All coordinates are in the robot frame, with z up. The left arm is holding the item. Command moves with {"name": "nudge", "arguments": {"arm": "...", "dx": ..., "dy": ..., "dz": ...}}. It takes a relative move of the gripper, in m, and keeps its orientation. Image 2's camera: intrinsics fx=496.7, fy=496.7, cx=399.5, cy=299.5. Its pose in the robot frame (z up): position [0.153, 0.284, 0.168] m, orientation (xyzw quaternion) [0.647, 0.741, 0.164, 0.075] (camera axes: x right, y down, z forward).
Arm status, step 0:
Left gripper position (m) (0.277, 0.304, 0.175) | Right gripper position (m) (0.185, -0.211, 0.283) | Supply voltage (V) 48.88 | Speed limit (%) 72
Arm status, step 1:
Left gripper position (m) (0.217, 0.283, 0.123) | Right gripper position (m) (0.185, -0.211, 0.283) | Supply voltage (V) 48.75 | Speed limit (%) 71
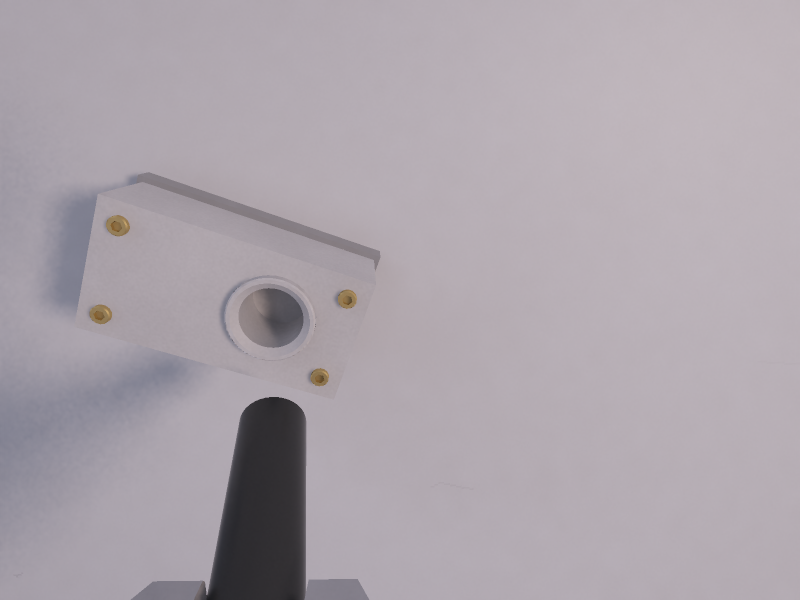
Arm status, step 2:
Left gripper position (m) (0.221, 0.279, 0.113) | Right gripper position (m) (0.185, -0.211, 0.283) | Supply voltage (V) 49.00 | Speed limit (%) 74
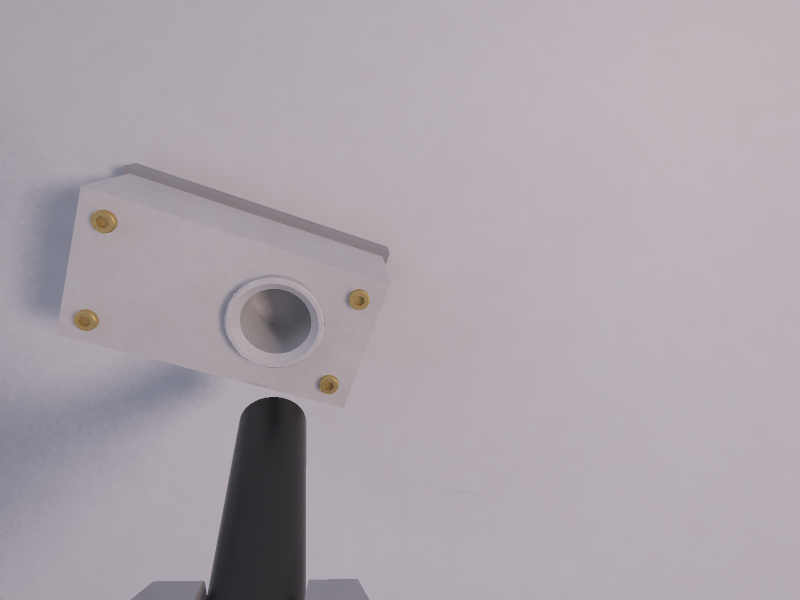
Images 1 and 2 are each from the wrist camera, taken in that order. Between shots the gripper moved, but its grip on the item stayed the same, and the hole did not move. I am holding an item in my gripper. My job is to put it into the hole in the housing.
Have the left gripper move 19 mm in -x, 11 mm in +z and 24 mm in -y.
{"name": "nudge", "arguments": {"arm": "left", "dx": -0.019, "dy": -0.024, "dz": 0.011}}
